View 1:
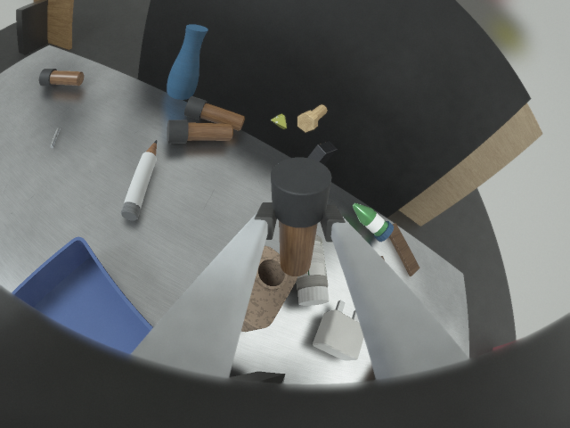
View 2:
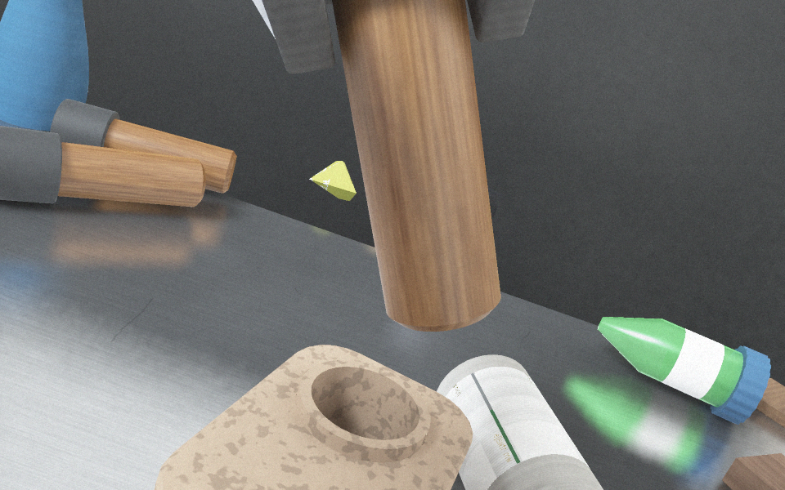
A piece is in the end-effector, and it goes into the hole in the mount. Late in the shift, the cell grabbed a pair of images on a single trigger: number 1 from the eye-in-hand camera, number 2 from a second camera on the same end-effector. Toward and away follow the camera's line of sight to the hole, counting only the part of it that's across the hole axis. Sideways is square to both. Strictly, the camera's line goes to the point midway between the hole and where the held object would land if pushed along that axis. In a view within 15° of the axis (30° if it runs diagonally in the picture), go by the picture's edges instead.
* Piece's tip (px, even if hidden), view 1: (295, 264)
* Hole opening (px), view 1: (271, 272)
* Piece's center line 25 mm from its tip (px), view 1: (296, 242)
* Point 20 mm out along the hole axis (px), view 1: (283, 263)
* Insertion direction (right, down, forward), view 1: [-0.44, 0.50, 0.75]
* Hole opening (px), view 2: (366, 400)
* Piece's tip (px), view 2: (444, 311)
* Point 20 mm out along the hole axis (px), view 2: (399, 308)
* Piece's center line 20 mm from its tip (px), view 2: (428, 201)
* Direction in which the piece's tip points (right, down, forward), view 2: [0.16, 0.95, 0.27]
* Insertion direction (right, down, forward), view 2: [-0.30, 0.89, 0.35]
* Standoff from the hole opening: 21 mm
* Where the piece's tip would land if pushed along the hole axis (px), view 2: (407, 406)
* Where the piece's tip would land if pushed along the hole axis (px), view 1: (281, 273)
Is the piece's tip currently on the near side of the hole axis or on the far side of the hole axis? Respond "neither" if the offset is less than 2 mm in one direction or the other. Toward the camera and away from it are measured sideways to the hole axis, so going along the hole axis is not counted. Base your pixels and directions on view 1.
Far side
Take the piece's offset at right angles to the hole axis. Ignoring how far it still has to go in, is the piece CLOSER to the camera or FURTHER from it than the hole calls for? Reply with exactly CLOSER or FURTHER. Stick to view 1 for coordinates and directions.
FURTHER
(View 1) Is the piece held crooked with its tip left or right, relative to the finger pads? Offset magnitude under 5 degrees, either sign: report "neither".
neither
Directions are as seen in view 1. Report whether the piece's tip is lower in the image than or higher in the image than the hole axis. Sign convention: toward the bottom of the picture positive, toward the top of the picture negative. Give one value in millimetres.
5
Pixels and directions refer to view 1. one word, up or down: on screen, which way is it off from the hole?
down
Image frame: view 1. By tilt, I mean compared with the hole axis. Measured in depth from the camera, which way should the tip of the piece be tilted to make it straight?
Toward the camera
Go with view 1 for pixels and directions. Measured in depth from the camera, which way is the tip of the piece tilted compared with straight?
Away from the camera
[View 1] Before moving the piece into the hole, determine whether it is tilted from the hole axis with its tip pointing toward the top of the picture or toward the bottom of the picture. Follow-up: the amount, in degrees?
24 degrees down
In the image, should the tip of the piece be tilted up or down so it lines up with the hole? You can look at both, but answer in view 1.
up
